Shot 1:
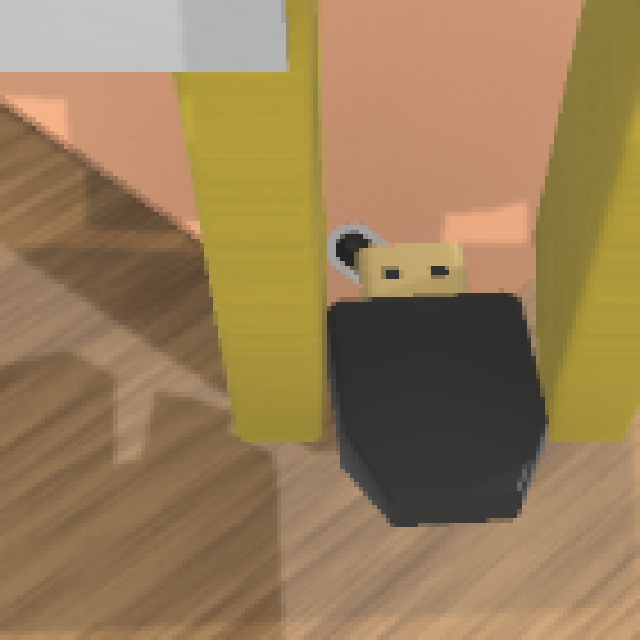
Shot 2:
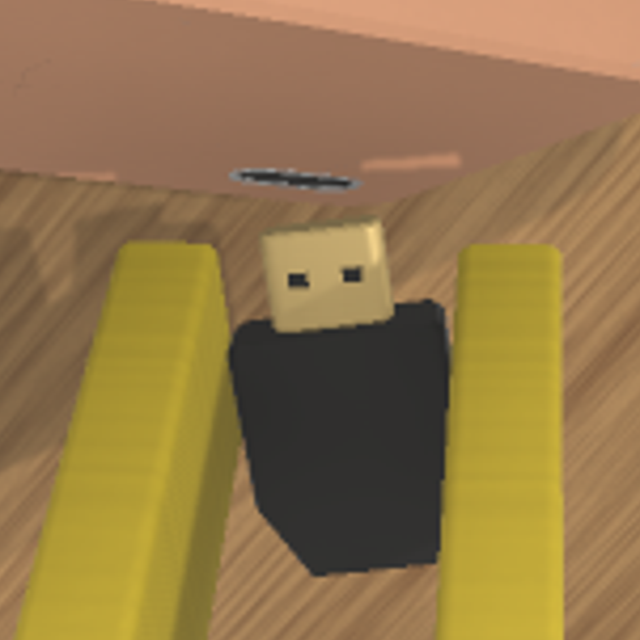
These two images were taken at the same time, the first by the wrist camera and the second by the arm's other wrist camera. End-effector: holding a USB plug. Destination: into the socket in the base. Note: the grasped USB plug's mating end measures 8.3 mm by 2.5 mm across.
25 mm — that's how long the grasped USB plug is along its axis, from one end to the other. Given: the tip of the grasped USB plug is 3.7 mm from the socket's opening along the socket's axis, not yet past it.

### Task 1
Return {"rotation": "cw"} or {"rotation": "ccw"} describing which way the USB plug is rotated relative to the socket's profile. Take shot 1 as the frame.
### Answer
{"rotation": "ccw"}

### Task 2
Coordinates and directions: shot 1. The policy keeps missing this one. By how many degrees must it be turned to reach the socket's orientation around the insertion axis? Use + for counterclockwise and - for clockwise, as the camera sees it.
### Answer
-37°

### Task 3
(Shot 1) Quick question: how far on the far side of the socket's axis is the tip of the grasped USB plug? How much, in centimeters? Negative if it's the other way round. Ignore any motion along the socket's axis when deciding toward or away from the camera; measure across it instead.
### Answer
-0.20

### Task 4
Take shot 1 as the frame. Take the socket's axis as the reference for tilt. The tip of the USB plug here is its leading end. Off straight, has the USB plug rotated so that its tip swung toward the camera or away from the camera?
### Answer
Toward the camera

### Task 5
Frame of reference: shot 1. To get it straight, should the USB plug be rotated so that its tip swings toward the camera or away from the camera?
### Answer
Away from the camera
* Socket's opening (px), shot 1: [381, 269]
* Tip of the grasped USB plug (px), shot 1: [408, 252]
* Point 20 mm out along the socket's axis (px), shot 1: [399, 353]
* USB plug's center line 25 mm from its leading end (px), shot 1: [456, 506]
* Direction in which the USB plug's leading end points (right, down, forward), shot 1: [-0.12, -0.79, 0.60]
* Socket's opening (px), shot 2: [296, 179]
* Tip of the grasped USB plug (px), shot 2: [319, 224]
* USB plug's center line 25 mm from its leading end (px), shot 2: [375, 556]
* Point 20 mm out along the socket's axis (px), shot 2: [302, 471]
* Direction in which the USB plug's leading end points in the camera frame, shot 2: [-0.12, -0.96, -0.24]
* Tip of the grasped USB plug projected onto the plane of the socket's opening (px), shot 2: [318, 170]
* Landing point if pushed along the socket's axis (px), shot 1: [405, 239]

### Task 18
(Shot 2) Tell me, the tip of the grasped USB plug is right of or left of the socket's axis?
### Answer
Right

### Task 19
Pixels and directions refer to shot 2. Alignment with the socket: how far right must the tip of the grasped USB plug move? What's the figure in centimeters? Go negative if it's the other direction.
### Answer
-0.15

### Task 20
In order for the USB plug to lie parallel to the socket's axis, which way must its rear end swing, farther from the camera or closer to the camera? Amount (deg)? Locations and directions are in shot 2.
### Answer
Closer, 28°

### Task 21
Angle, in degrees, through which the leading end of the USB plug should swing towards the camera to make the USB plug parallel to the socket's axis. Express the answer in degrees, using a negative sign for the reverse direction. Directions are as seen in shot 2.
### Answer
-28
